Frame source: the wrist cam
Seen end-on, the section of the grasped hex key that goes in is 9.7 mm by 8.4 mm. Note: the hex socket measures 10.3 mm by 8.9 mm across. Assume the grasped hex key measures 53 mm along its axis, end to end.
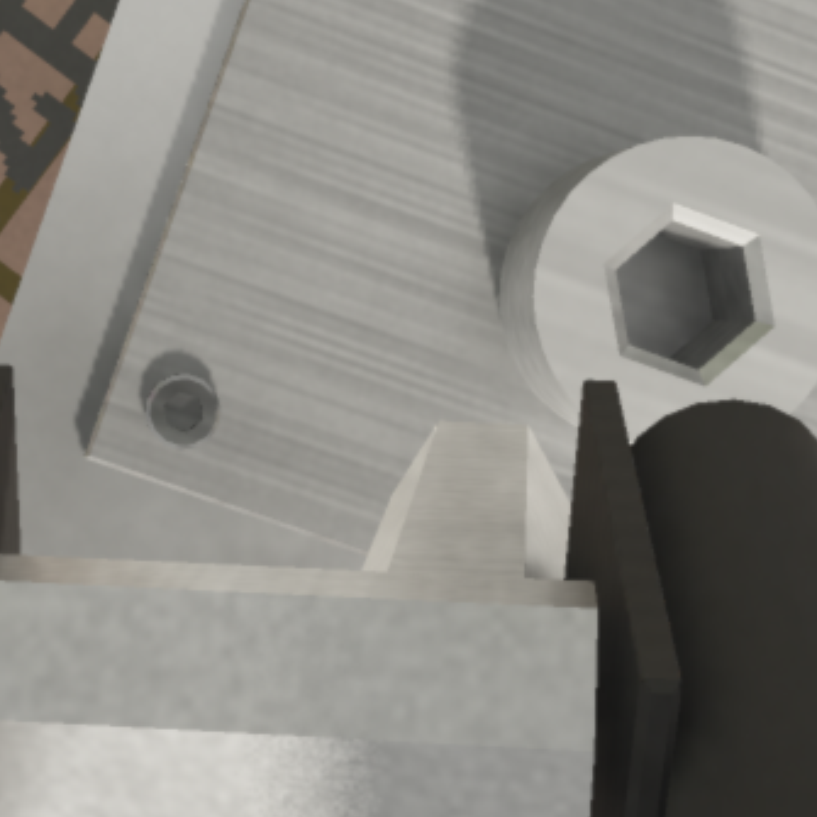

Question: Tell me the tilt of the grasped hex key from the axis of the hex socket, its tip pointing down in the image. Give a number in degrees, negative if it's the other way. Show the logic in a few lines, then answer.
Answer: Tip at (480, 497)
50 mm back along its center line: (446, 724)
If it were straight, that would be at (742, 617)
The difference has a component of 107.6 px down in the image
At about 29.76 px/mm, that's 107.6 / 29.76 = 3.6 mm
Its tail end leans asin(3.6 / 50) = 4° that way, so its tip points up in the image
Final answer: -4
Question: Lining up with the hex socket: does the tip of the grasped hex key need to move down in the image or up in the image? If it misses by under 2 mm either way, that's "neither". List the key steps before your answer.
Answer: Tip at (480, 497), hex socket at (689, 295)
Gap along the axis ≈ 28.4 mm
Pushed straight in, it lands at (406, 463)
Its miss has a component of 167.7 px down in the image
Scale that way ≈ 14.9 px/mm
Offset = 167.7 / 14.9 = 11.3 mm
Final answer: Up
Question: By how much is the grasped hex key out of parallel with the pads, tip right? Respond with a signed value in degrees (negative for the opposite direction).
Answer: 6
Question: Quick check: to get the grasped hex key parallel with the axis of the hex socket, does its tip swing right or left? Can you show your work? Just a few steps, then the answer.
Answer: Tip at (480, 497)
50 mm back along its center line: (446, 724)
If it were straight, that would be at (742, 617)
The difference has a component of 288.2 px left
At about 29.43 px/mm, that's 288.2 / 29.43 = 9.8 mm
Its tail end leans asin(9.8 / 50) = 11° that way, so its tip points right
Final answer: Left
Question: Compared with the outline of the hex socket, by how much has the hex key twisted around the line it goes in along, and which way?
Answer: Anticlockwise, 18°.
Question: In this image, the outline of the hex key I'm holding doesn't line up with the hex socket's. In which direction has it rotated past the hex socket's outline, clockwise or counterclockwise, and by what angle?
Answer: Counterclockwise, 18°.
